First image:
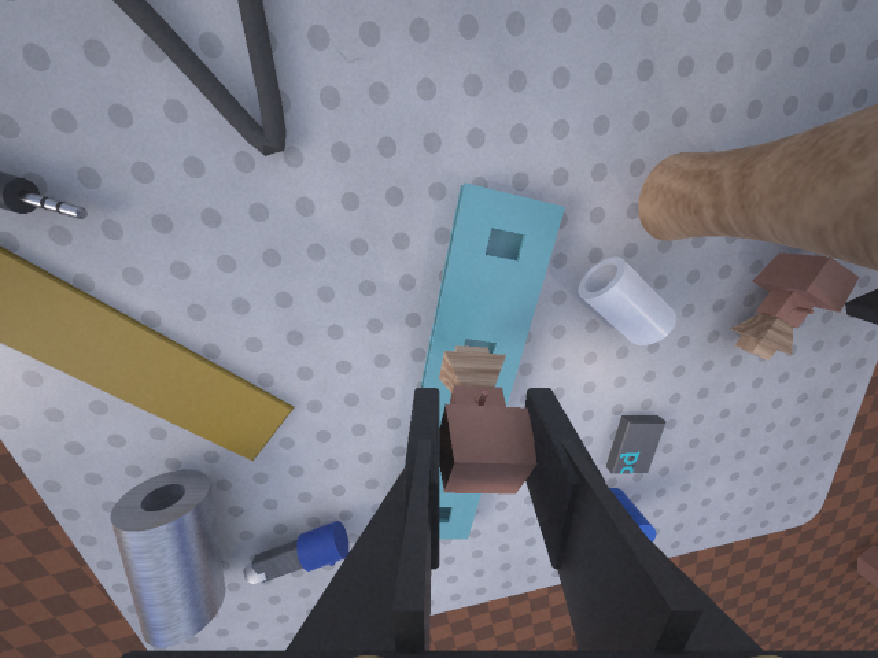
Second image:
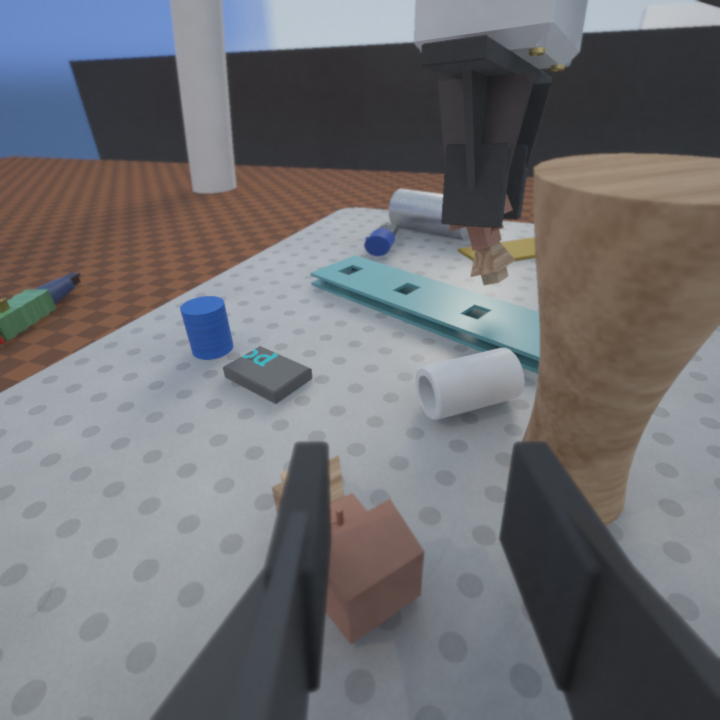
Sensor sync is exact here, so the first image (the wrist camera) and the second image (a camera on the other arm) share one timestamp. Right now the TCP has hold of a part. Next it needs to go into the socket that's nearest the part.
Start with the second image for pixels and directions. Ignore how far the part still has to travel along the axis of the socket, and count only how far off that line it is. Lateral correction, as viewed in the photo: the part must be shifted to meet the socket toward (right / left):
Left

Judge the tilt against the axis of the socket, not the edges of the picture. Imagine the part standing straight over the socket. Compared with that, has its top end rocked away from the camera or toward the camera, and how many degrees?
Away from the camera, 12.4 degrees.

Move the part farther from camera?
No

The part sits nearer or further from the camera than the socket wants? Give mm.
Further, 5 mm.

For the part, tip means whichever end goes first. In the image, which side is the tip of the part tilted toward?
Right

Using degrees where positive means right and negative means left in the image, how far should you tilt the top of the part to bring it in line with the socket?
20.8°
